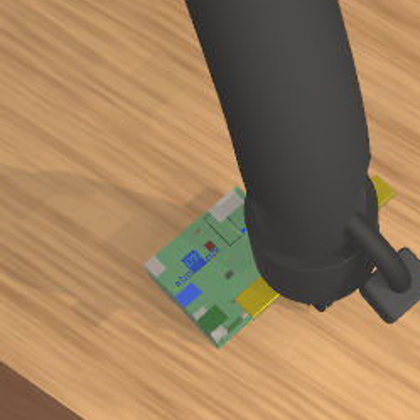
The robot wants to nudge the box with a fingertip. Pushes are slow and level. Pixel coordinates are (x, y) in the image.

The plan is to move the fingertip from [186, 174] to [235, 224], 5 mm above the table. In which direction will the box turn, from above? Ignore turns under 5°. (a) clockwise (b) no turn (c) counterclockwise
a
